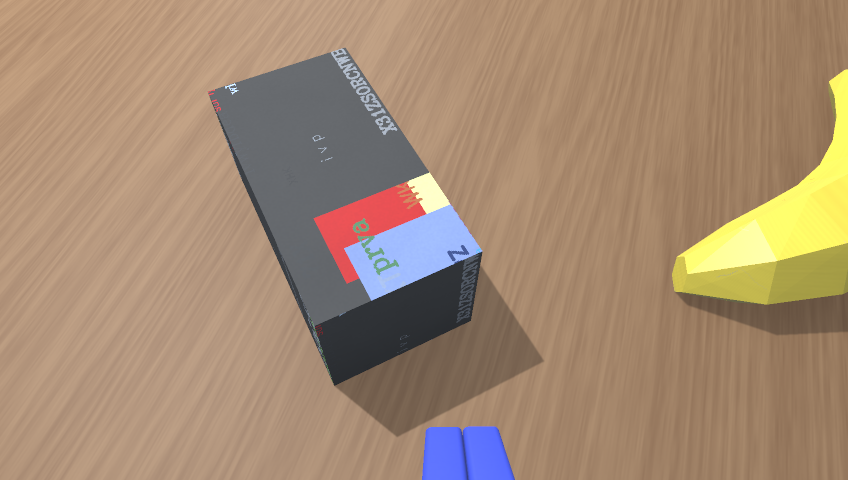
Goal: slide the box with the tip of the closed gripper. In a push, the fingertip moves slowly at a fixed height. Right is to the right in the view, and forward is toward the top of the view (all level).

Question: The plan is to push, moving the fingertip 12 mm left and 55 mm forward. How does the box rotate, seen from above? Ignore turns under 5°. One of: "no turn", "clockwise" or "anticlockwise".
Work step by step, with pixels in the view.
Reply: The push goes from [461, 462] to [410, 252].
In the view, it goes mostly up.
The center of mass is at [340, 207]. Projected to the push's height, it's at [337, 193].
The push's line passes right of the center of mass.
Pushing up, right of the center of mass, turns it counterclockwise.
Answer: anticlockwise

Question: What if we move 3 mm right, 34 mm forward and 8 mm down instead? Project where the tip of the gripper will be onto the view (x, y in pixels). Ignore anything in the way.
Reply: [465, 336]

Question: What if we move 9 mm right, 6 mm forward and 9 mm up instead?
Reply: [505, 424]

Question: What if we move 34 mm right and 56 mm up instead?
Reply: [722, 368]

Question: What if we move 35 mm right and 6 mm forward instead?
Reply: [615, 437]
